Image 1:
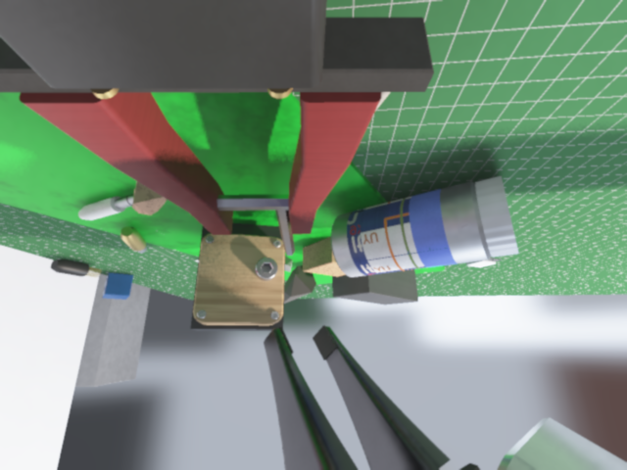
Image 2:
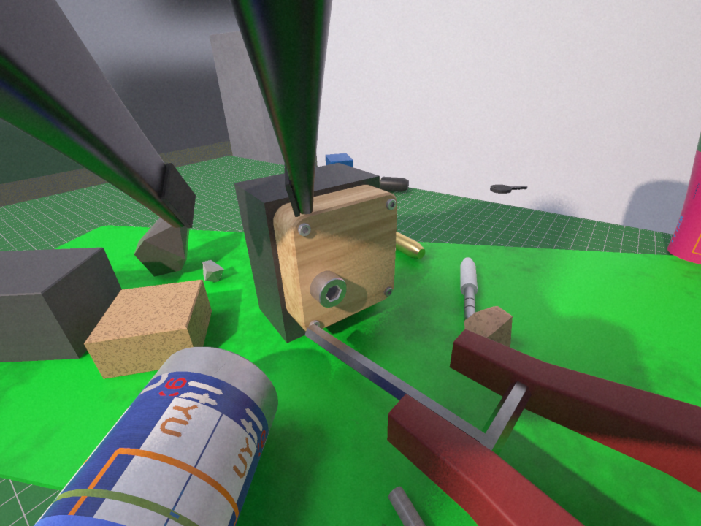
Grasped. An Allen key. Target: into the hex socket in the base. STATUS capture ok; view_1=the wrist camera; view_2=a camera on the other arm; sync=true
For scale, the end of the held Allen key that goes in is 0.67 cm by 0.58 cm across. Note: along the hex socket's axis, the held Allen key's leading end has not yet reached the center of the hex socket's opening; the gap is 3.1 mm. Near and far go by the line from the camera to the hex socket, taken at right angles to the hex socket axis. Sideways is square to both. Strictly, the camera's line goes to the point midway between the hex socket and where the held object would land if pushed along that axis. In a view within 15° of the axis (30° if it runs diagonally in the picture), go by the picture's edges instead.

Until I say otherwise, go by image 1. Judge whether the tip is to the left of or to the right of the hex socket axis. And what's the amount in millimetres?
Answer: right, 8.6 mm
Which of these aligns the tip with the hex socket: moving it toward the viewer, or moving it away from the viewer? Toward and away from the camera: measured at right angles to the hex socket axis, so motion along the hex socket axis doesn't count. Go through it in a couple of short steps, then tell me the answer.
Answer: Image 1: tip at (289,251), hex socket at (266,267)
Image 2: tip at (310,330), hex socket at (333,293)
Let g be the gap along the axis, d the offset away from image 1's camera, and s the offset to the right in image 1
s ≈ 8.6 mm
In image 1 it looks 15.5 mm out along the axis: 0.24 g + 0.97 d - 0.09 s = 15.5
In image 2 it looks 2.4 mm out along the axis: 0.71 g + 0.35 d - 0.62 s = 2.4
Solving: g = 3.0 mm, d = 16.0 mm
Final answer: toward
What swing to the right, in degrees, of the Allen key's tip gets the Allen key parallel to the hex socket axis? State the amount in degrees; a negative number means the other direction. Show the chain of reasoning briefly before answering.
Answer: Tip at (289,251)
50 mm back along its center line: (285,224)
If it were straight, that would be at (305,225)
The difference has a component of 18.5 px to the left
At about 1.96 px/mm, that's 18.5 / 1.96 = 9.4 mm
Its rear end leans asin(9.4 / 50) = 11° that way, so its tip points to the right
Final answer: -11
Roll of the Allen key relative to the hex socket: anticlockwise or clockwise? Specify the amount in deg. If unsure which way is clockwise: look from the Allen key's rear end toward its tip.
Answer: anticlockwise, 1°
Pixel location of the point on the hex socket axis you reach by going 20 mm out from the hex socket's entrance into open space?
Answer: (269,260)
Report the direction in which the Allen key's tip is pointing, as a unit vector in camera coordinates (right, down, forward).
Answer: [-0.02, 0.33, 0.95]
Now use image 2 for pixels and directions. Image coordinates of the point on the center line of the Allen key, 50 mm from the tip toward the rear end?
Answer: (410,396)
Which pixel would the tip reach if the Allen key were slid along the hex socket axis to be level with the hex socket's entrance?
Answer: (306,326)
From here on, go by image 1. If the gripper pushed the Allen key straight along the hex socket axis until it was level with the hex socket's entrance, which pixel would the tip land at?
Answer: (289,252)
